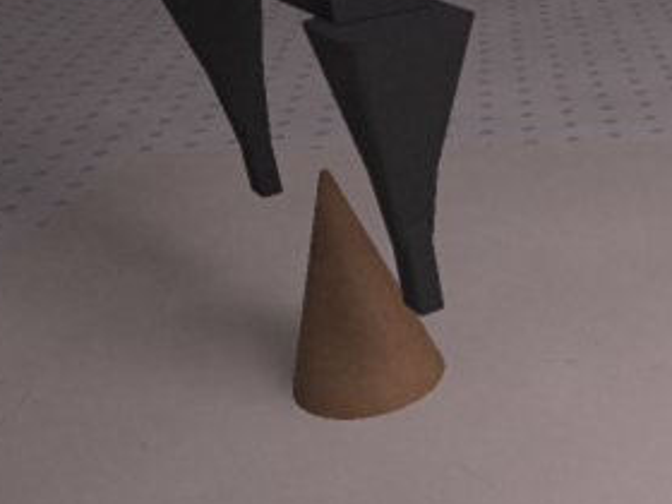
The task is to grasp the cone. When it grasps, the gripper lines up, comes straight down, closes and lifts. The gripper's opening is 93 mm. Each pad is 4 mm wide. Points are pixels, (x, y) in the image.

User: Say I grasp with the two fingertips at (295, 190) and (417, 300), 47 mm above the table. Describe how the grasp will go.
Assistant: It's held firmly, and lifts cleanly.
